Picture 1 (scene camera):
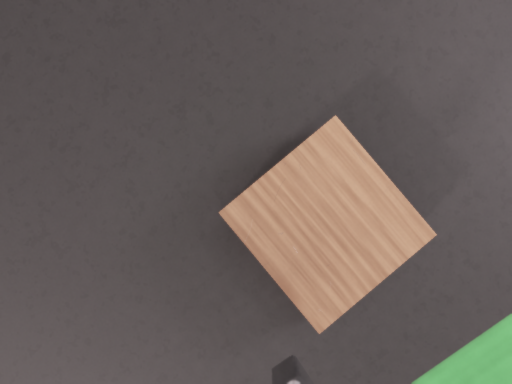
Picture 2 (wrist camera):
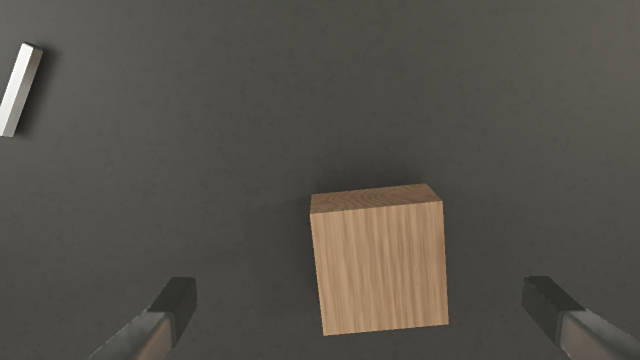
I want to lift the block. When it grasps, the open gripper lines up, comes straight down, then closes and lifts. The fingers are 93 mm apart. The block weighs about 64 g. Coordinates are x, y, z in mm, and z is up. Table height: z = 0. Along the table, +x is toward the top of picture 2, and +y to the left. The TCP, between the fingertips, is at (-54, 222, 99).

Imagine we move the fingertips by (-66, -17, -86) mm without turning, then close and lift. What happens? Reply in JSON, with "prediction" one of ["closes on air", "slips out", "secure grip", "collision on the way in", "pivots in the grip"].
{"prediction": "closes on air"}

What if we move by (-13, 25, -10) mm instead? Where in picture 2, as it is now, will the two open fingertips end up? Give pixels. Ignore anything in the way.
(129, 314) and (425, 313)

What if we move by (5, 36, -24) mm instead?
(107, 245) and (384, 244)
